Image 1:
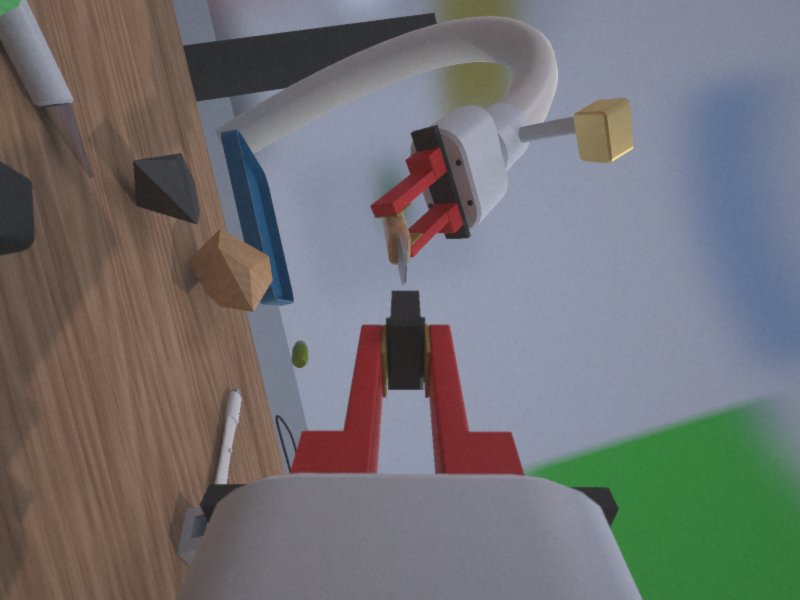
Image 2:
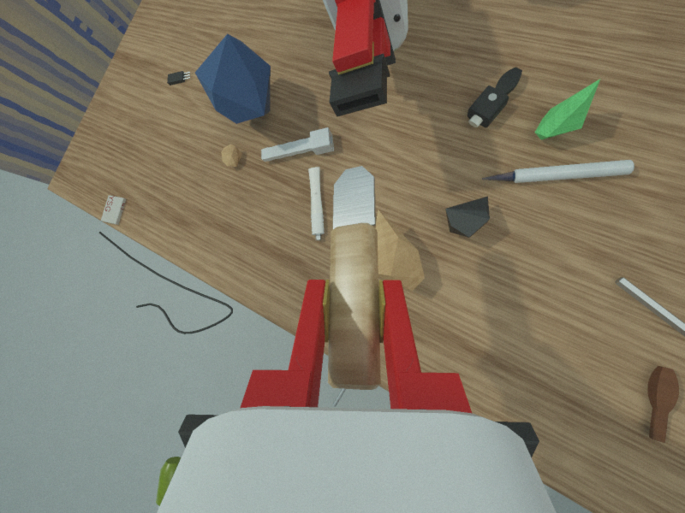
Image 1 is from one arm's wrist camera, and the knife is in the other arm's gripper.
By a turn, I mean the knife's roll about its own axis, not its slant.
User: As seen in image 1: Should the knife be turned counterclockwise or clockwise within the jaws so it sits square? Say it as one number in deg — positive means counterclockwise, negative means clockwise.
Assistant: 21.9
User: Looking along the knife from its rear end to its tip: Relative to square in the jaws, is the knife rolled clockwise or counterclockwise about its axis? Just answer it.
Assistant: Counterclockwise
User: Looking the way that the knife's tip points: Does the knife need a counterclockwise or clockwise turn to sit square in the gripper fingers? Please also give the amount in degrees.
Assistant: Clockwise, 21.9°
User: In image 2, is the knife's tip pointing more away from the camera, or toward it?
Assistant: Away
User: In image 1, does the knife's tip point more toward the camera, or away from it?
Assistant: Toward
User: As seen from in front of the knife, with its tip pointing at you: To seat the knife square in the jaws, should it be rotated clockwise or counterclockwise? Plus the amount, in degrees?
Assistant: Counterclockwise, 21.9°
